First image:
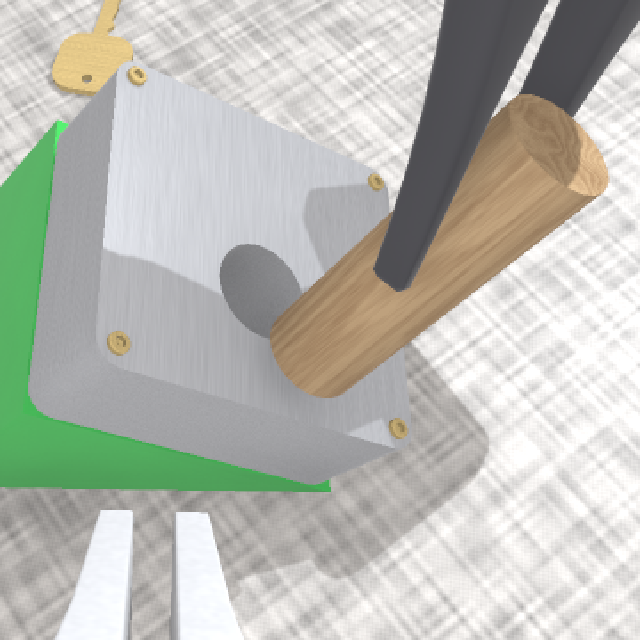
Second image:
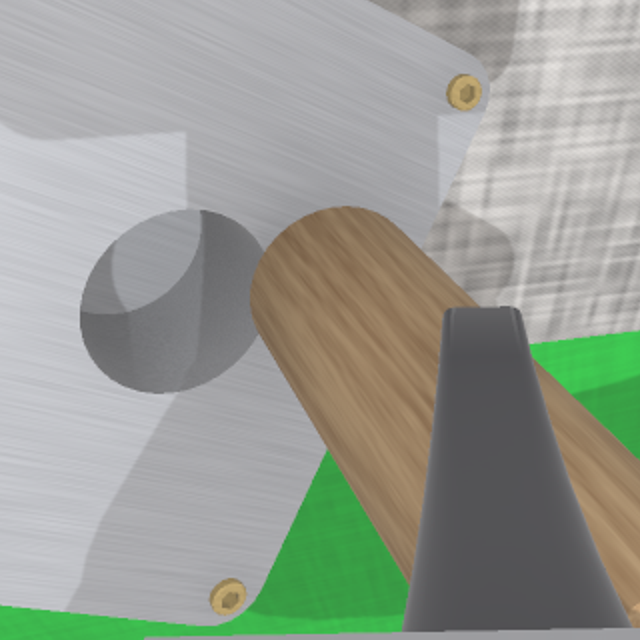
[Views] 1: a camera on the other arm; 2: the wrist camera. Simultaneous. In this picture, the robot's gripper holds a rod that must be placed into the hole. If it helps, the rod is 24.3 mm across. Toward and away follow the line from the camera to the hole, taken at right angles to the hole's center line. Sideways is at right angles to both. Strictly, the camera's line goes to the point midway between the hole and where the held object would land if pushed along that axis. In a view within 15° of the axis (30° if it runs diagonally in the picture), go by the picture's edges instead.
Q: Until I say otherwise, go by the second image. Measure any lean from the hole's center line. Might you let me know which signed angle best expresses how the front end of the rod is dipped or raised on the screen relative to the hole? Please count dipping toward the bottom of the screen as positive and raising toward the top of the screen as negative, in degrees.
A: -6°

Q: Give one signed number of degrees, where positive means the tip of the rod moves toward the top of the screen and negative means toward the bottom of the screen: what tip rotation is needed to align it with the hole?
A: -6

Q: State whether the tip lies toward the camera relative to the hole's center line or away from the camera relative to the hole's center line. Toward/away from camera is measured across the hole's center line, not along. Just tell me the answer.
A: Away

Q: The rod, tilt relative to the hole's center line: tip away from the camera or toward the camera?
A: Away

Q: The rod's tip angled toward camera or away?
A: away
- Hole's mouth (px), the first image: (262, 290)
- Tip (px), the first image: (312, 353)
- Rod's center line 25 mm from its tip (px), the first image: (373, 301)
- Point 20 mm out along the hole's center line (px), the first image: (312, 256)
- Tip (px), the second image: (335, 288)
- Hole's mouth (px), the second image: (179, 303)
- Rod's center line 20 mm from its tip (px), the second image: (386, 351)
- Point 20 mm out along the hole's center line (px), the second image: (234, 364)
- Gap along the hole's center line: 6.5 mm
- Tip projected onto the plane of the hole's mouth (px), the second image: (315, 272)
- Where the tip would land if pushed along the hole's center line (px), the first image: (295, 363)
